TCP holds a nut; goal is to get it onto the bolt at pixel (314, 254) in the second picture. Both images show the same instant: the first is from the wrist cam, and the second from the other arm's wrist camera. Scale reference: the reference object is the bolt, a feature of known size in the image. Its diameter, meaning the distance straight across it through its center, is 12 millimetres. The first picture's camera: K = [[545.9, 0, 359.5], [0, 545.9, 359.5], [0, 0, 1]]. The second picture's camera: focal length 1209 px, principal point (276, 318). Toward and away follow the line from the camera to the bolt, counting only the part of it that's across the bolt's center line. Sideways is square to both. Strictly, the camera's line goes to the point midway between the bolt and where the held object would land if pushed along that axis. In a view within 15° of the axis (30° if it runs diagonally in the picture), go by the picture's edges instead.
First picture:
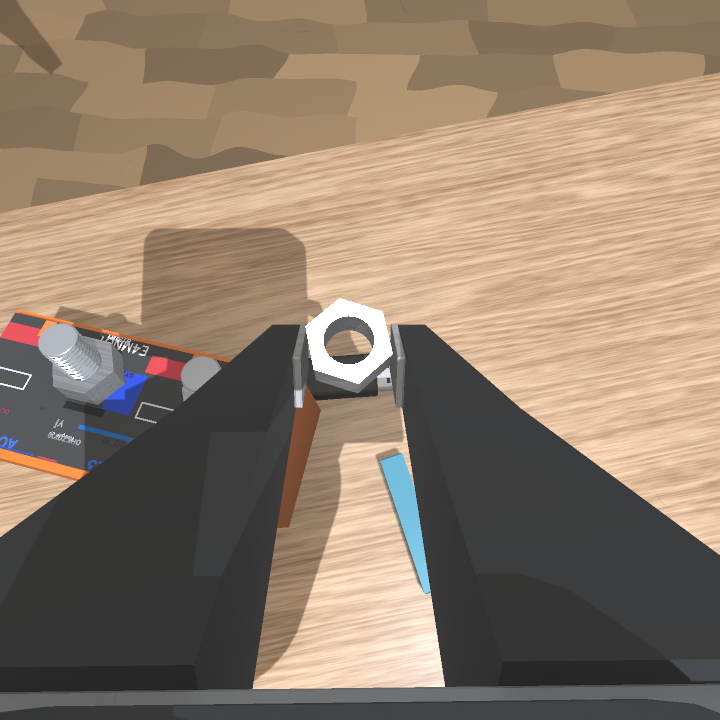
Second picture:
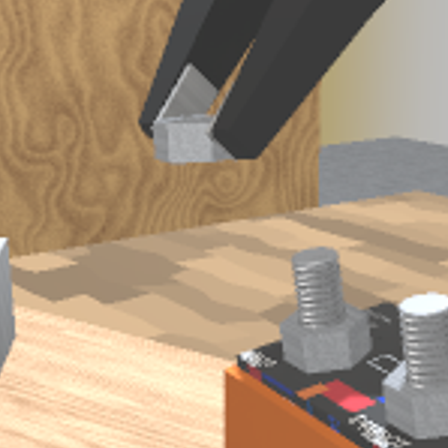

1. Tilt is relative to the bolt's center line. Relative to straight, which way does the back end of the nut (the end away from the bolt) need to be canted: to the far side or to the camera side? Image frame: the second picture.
Camera side

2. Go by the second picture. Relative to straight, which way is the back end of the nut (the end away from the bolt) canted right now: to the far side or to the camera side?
Far side

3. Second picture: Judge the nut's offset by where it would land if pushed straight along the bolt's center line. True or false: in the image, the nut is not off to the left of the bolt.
False

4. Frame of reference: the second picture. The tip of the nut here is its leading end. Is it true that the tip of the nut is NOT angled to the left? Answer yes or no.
no

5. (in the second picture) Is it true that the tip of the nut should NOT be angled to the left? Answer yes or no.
yes

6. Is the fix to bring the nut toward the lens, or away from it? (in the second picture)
Toward the lens, 35.7 mm.

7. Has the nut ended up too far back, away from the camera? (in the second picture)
Yes
